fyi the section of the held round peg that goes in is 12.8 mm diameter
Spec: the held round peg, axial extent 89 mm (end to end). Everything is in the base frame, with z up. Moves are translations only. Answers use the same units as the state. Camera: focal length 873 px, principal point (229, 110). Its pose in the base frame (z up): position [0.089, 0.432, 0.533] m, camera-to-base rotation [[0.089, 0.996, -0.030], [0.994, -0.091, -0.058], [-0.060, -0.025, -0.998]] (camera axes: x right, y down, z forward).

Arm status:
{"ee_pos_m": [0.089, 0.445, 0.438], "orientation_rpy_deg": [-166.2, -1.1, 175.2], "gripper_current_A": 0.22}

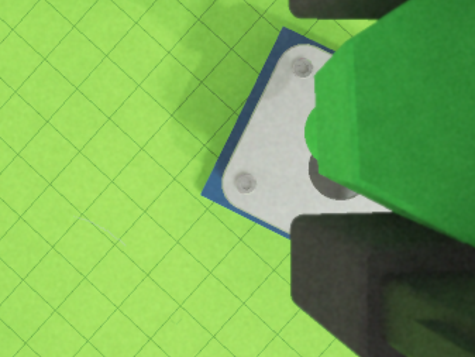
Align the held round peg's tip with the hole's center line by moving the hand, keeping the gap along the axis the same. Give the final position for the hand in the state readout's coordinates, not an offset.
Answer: [0.097, 0.446, 0.438]
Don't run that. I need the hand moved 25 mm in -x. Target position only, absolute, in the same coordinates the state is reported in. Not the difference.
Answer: [0.064, 0.445, 0.438]
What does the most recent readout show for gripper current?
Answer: 0.22 A
